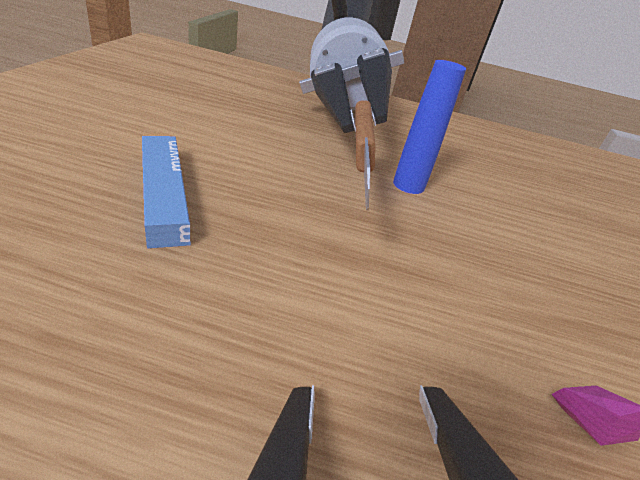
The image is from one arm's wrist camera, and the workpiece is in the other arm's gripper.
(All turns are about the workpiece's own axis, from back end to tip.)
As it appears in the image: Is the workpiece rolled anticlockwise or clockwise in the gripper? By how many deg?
14 degrees clockwise

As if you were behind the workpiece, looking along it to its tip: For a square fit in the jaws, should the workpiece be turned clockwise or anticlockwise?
Clockwise

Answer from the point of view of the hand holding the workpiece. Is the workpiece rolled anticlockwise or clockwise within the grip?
Anticlockwise
